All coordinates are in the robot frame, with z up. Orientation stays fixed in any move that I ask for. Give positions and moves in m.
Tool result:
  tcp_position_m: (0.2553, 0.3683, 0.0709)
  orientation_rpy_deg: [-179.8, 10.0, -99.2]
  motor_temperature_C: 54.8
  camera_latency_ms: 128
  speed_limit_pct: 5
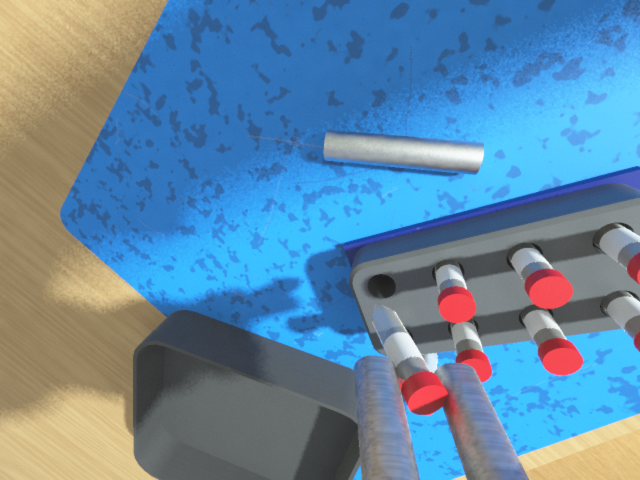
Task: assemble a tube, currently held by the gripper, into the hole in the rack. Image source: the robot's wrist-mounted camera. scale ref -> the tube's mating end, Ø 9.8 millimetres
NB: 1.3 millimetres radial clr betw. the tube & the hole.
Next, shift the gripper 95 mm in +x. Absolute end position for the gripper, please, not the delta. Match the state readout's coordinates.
(0.3503, 0.3683, 0.0709)
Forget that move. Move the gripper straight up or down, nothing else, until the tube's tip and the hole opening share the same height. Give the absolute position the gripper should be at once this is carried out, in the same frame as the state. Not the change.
(0.2553, 0.3683, 0.0571)
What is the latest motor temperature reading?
54.8 C
